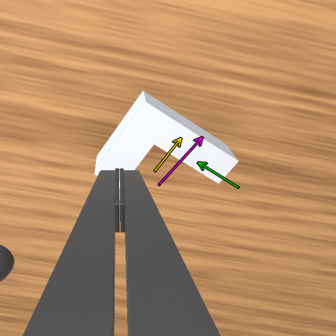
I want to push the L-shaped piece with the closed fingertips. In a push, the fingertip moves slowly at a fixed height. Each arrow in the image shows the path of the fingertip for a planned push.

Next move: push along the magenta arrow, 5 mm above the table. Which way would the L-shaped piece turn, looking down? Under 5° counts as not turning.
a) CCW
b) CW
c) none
a
